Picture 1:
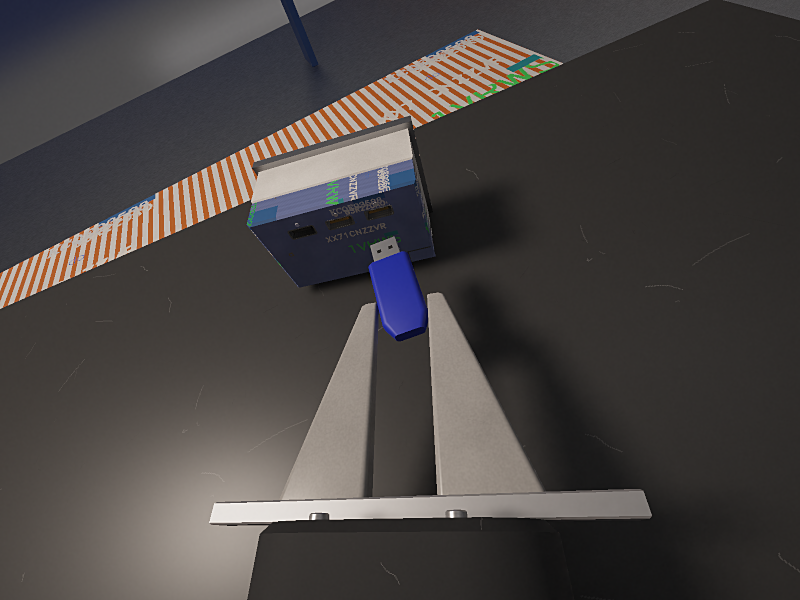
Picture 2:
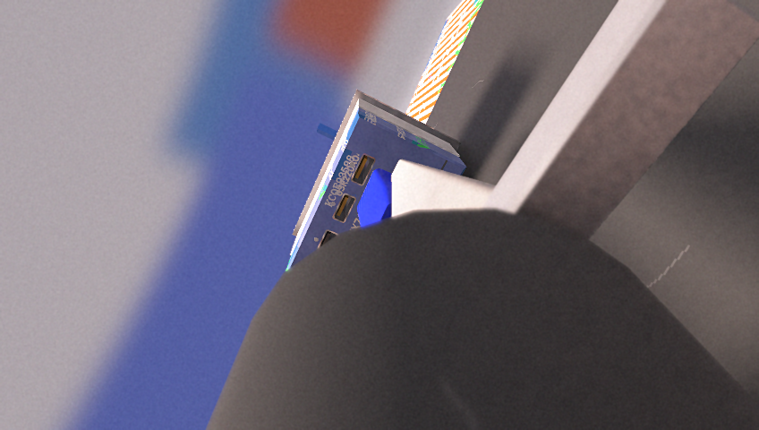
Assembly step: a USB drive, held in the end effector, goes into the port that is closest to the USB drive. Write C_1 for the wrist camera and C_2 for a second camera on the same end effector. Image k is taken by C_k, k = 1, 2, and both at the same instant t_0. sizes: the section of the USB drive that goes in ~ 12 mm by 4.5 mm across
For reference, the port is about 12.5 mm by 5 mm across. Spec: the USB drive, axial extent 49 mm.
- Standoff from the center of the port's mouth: 16.8 mm

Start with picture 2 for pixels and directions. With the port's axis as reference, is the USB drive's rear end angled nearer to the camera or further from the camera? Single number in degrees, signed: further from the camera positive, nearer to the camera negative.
-8
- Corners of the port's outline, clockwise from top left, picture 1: [364, 212], [390, 205], [393, 213], [368, 219]
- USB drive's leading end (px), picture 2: [372, 186]
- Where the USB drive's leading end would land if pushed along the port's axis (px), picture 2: [371, 173]
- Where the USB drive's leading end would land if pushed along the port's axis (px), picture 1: [382, 218]

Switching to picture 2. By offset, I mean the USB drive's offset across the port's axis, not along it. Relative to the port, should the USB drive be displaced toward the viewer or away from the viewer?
Toward the viewer

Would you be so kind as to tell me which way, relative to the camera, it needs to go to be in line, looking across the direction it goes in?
Toward the camera
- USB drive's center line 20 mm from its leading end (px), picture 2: [377, 198]
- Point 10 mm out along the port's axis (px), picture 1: [380, 227]
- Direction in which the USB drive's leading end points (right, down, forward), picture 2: [-0.11, -0.29, 0.95]
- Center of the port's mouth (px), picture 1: [379, 212]
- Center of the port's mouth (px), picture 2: [363, 169]
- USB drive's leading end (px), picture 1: [383, 243]
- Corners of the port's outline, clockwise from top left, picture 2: [364, 154], [374, 159], [362, 184], [351, 180]
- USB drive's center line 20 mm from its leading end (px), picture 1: [393, 276]
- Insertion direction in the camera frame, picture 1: [-0.08, -0.81, 0.58]

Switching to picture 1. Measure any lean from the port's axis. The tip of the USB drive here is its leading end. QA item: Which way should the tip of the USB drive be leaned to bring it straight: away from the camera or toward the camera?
The tip should be leaned 2° toward the camera.

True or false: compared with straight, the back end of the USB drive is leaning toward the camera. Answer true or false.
true
